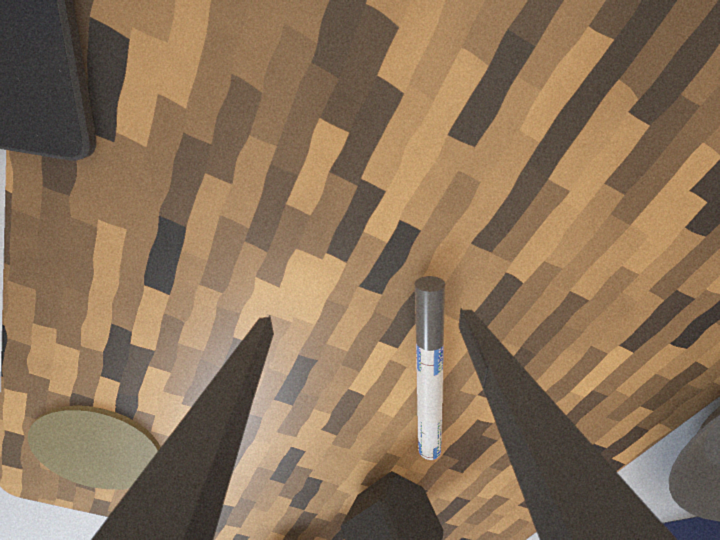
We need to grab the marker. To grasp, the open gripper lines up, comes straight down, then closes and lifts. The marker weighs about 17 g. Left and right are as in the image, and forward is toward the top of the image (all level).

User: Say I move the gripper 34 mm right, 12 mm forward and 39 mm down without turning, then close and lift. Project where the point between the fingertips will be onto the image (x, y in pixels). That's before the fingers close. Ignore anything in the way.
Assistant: (428, 258)

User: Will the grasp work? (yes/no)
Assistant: no
